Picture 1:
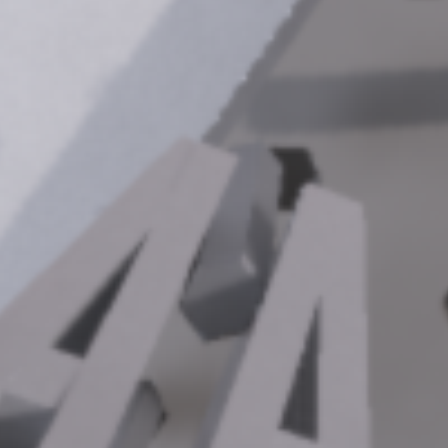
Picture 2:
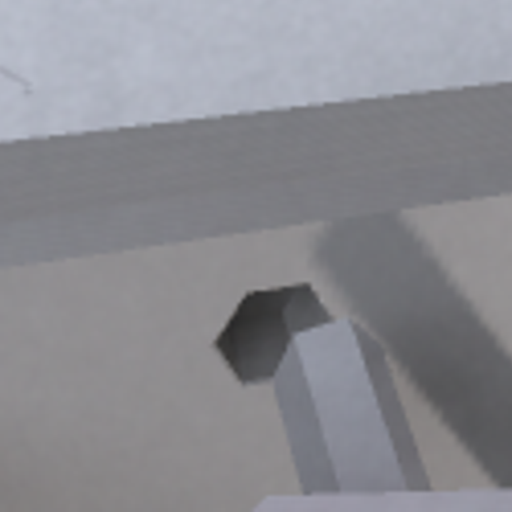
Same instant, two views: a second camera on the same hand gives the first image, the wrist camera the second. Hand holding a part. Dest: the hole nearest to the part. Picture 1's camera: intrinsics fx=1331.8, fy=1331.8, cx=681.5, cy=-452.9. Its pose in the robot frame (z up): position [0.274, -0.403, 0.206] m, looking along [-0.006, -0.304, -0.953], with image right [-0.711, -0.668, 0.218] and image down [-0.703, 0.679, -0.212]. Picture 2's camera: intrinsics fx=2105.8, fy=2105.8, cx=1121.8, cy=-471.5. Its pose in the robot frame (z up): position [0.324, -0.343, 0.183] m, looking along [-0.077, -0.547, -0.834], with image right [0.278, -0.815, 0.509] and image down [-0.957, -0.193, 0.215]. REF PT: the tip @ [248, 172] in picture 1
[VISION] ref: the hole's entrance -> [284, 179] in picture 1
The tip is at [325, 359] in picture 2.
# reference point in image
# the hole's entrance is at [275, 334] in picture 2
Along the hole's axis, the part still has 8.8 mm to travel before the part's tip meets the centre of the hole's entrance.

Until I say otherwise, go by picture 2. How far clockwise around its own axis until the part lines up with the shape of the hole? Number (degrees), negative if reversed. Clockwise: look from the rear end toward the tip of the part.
11
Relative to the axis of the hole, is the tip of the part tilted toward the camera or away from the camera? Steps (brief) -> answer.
If it were straight, the part would be seen about 34° from end-on
It's seen about 37° from end-on
Its rear end leans 37 - 34 = 3° away from the camera, so its tip points toward the camera
Final answer: Toward
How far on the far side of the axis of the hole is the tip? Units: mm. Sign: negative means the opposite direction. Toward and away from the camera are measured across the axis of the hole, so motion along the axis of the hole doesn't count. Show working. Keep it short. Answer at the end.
Picture 2: tip at [325, 359], hole at [275, 334]
Picture 1: tip at [248, 172], hole at [284, 179]
Let g be the gap along the axis, d the offset away from picture 2's camera, and s the offset to the right in picture 2
s ≈ 1.9 mm
In picture 2 it looks 2.2 mm out along the axis: 0.55 g + 0.84 d - 0.01 s = 2.2
In picture 1 it looks -3.0 mm across the axis (right is positive): 1.0 d + 0.03 s = -3.0
Solving: g = 8.7 mm, d = -3.1 mm
Final answer: -3.1
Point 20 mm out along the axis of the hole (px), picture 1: [267, 242]
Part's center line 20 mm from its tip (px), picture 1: [233, 248]
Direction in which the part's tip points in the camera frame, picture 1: [-0.26, 0.18, 0.95]
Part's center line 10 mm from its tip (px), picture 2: [364, 481]
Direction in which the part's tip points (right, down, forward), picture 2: [-0.50, -0.26, 0.83]
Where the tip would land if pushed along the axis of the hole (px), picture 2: [295, 273]
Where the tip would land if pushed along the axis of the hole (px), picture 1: [257, 149]
